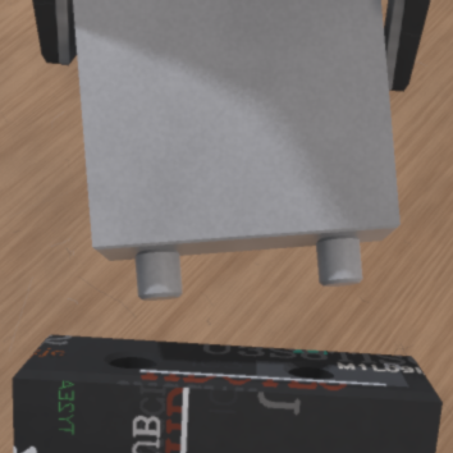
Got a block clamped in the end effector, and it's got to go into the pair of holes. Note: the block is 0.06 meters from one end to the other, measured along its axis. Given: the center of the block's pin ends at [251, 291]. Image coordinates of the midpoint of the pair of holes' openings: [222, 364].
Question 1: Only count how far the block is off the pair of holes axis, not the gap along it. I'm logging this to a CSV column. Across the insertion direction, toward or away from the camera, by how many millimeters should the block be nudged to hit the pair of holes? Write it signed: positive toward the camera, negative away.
1.2
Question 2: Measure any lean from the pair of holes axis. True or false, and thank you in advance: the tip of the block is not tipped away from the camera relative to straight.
True
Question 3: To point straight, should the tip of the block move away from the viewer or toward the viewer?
away
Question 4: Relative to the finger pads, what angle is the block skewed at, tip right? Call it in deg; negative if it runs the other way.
+8
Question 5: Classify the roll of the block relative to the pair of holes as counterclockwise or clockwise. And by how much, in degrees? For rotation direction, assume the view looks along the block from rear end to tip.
Counterclockwise, 1°
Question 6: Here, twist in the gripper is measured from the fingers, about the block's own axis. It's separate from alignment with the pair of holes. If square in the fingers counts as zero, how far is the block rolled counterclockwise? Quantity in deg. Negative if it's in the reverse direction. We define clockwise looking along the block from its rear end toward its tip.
0
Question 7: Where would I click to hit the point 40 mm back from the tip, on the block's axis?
[231, 48]
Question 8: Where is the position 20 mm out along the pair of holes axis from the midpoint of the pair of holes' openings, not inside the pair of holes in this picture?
[229, 245]
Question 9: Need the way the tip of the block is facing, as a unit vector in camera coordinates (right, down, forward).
[0.08, 1.00, -0.02]
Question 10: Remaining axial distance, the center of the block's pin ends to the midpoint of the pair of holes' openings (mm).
12.5 mm
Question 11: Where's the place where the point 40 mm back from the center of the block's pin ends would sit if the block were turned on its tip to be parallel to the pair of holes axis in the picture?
[268, 30]
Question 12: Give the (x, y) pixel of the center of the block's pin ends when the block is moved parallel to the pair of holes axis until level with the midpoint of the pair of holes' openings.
[246, 363]
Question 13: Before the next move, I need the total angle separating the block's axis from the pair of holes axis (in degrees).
20°
